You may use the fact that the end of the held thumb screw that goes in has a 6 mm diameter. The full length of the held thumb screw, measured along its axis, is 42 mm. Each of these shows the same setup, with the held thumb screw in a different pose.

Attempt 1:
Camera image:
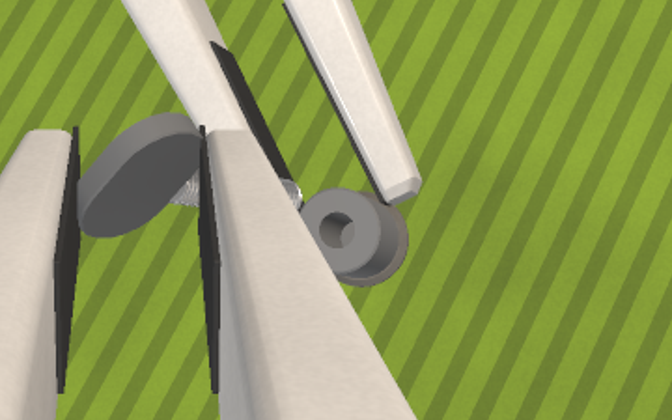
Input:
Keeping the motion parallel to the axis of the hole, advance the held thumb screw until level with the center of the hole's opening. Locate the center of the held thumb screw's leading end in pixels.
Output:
(326, 214)

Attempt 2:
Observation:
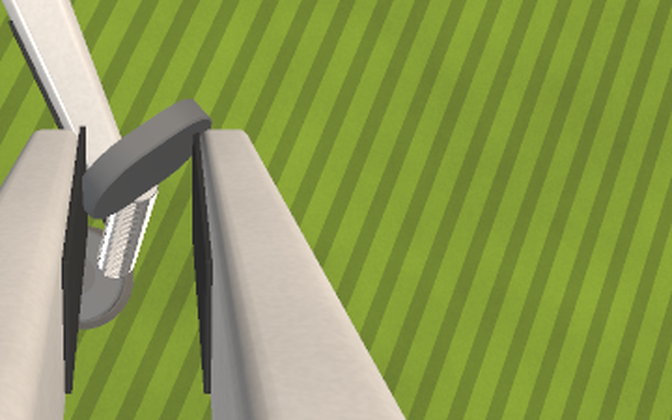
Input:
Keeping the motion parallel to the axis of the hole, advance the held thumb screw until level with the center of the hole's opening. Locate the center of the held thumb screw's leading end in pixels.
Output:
(116, 262)

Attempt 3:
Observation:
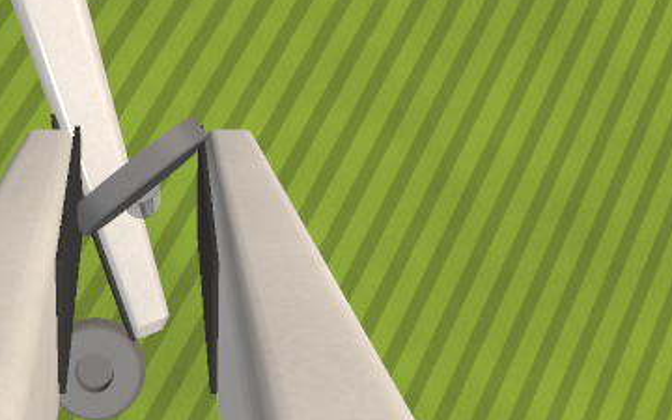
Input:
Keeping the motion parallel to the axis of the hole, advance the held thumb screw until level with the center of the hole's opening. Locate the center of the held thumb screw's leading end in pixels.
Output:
(139, 206)

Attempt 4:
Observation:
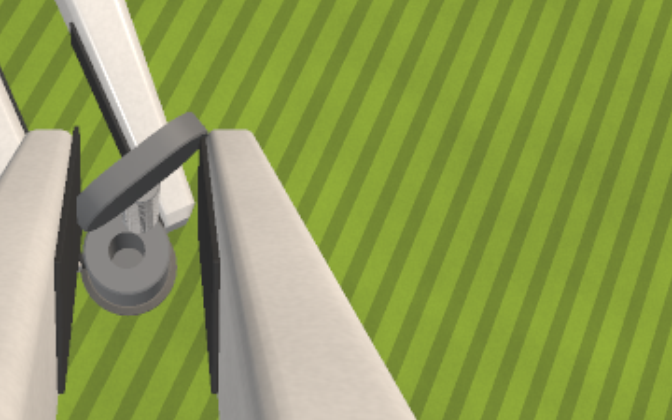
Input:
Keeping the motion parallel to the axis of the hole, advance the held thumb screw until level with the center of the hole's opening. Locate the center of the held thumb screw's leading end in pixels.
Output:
(140, 231)

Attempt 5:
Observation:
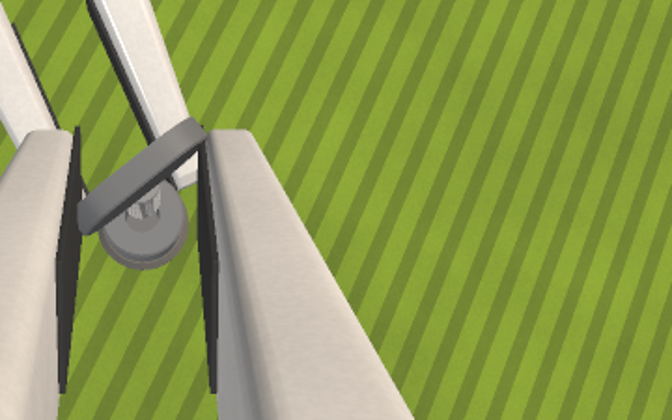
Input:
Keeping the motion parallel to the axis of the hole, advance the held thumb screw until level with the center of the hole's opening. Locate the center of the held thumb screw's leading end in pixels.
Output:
(142, 214)

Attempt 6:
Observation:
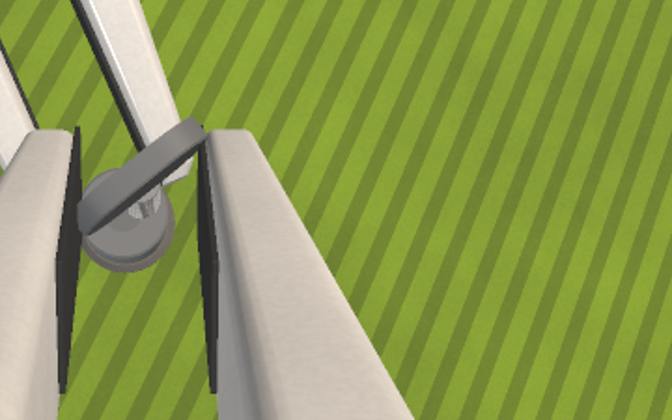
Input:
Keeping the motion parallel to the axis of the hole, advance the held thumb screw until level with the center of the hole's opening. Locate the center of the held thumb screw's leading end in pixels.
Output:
(141, 204)

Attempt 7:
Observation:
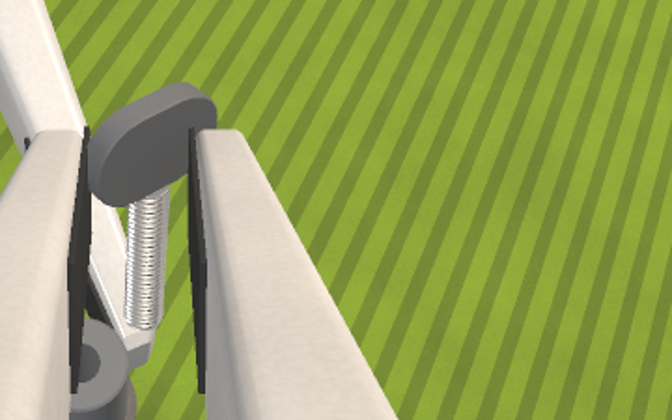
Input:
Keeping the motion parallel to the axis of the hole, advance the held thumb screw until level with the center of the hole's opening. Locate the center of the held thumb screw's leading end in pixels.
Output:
(142, 330)

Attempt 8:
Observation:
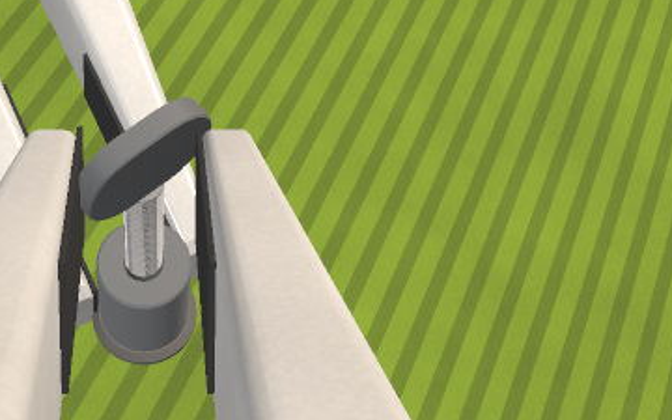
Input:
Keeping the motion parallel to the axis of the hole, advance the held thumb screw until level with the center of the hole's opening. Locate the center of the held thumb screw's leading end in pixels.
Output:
(143, 262)
